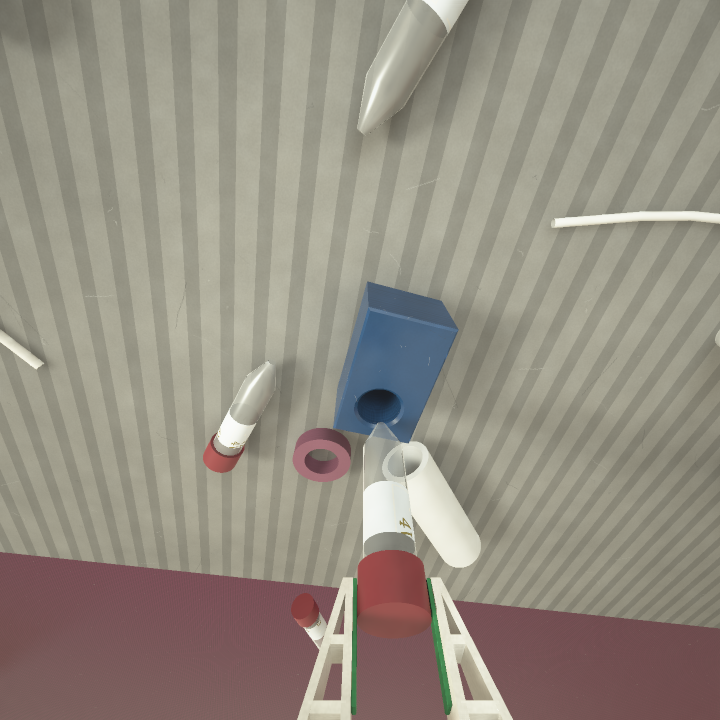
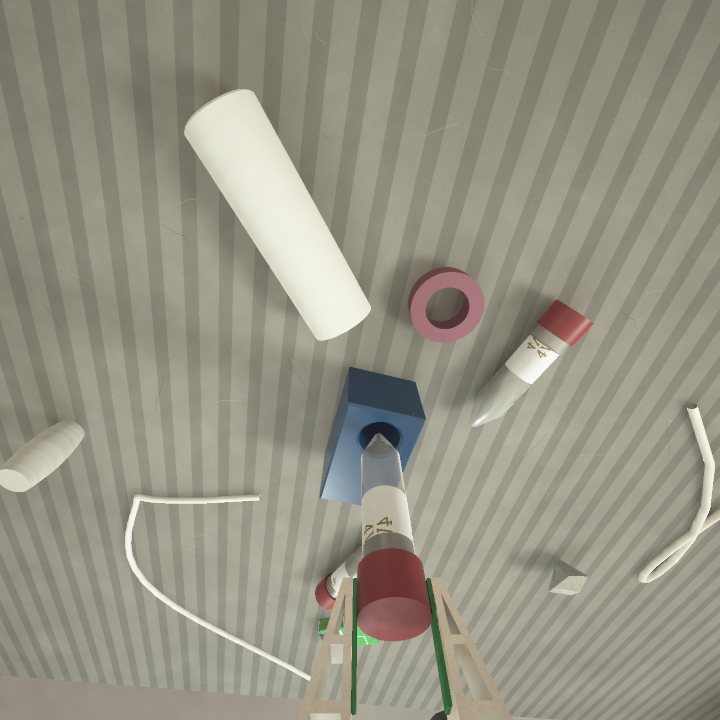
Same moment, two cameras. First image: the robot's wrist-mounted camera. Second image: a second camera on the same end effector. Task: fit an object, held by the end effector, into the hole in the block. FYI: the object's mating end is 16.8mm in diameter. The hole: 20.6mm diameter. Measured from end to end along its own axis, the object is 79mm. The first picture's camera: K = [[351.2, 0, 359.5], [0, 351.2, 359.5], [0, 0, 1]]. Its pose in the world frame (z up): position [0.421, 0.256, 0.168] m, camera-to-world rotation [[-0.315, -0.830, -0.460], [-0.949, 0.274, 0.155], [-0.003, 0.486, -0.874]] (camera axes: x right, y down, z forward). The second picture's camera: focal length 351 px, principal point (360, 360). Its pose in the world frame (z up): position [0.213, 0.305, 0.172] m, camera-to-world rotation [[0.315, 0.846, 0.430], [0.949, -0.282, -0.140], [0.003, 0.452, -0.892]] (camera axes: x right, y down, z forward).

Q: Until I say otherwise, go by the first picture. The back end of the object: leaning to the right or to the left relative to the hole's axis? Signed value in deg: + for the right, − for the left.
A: -0.4

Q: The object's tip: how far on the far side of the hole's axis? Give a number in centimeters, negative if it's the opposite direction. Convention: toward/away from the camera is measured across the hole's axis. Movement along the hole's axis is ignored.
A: 0.59

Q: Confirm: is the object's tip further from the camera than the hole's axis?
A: yes

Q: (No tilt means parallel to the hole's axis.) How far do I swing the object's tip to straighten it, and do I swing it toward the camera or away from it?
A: 1.6°, away from the camera
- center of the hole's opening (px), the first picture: (379, 409)
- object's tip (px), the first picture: (381, 425)
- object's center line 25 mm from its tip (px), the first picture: (383, 467)
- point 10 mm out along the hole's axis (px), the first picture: (380, 423)
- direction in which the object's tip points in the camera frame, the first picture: [0.01, -0.51, 0.86]
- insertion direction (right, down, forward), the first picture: [0.00, -0.49, 0.87]
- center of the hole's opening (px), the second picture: (379, 440)
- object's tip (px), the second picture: (378, 437)
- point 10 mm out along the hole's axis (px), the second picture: (380, 454)
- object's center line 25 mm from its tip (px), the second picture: (381, 475)
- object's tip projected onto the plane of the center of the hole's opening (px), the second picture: (378, 431)
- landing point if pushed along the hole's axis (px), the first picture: (380, 419)

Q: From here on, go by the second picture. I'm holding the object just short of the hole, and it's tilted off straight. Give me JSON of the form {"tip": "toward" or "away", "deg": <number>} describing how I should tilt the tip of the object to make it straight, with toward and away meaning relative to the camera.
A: {"tip": "toward", "deg": 1.6}

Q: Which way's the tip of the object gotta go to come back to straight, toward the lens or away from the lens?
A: Toward
